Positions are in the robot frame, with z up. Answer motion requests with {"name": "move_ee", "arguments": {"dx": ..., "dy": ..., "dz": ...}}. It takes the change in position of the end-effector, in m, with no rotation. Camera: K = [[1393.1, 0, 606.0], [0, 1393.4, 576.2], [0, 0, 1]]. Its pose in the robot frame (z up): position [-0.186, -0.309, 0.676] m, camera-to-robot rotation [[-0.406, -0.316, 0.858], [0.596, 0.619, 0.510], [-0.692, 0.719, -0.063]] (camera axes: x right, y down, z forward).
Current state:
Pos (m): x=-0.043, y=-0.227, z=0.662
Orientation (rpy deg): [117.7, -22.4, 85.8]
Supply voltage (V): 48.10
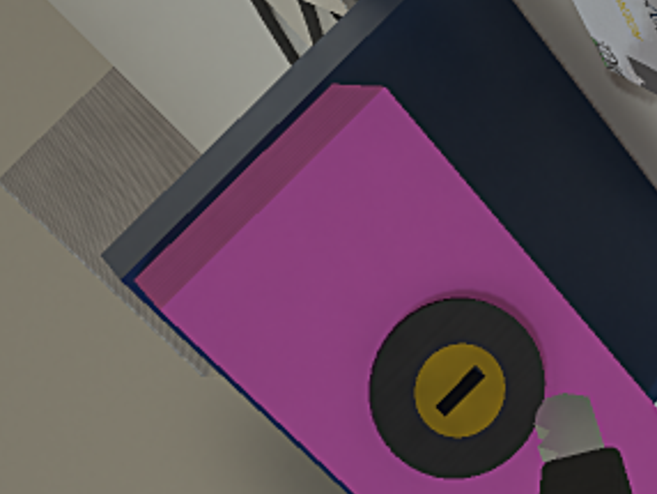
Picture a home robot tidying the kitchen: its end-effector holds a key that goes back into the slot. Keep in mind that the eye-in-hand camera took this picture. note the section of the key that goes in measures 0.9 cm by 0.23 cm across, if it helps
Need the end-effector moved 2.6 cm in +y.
{"name": "move_ee", "arguments": {"dx": 0.000, "dy": 0.026, "dz": 0.000}}
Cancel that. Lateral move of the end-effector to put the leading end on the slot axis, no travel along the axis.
{"name": "move_ee", "arguments": {"dx": 0.000, "dy": 0.001, "dz": 0.006}}
